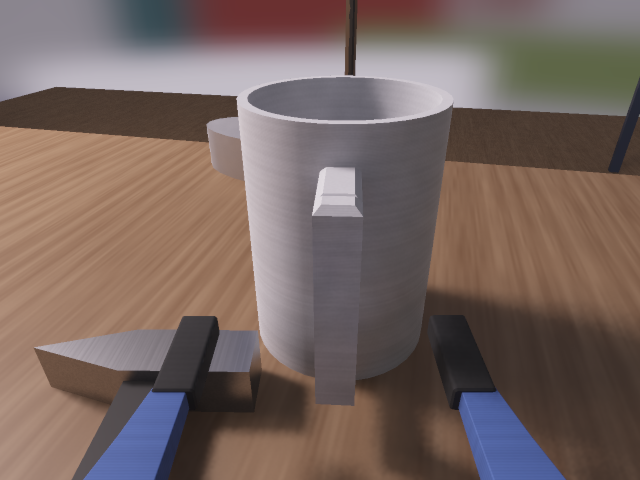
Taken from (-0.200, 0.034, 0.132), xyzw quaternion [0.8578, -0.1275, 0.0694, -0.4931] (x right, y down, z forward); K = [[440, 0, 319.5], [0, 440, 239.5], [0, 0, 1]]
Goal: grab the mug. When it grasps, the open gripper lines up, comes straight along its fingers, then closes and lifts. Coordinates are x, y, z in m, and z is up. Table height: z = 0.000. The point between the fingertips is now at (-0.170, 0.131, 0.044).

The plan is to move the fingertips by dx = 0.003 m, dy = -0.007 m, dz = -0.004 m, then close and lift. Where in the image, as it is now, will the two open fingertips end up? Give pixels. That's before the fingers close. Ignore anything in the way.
(232, 346) and (445, 346)

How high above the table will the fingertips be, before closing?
0.040 m

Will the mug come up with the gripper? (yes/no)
yes

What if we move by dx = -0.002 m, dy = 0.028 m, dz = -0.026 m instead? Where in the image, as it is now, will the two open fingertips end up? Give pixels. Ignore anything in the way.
(213, 331) and (378, 330)

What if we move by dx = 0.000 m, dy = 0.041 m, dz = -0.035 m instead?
(219, 325) and (369, 325)

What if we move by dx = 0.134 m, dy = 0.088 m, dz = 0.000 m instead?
(454, 172) and (571, 171)
